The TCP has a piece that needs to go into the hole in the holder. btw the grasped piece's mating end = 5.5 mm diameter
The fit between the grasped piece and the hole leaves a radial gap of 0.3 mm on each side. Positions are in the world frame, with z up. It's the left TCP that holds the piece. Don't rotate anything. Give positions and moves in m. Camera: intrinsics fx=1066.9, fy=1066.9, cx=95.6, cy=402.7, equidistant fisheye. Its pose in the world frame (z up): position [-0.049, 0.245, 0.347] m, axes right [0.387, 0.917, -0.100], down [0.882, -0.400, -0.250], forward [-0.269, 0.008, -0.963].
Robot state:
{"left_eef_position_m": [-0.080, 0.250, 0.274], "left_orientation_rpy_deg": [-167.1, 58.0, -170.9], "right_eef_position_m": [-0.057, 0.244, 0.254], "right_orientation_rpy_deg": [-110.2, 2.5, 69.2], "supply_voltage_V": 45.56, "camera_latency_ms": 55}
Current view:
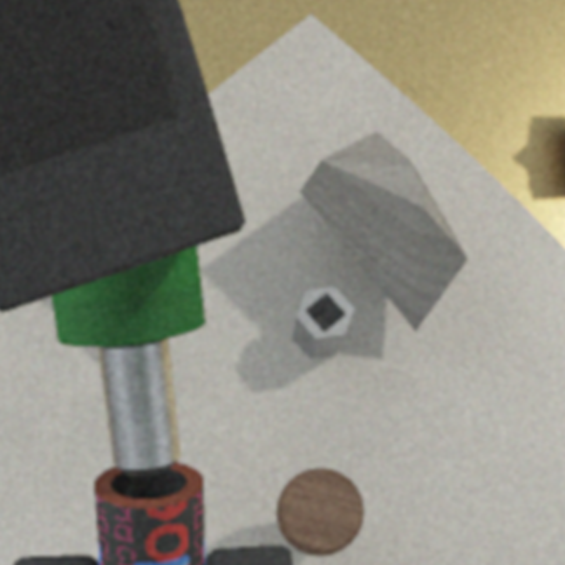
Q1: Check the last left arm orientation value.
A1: [-167.1, 58.0, -170.9]
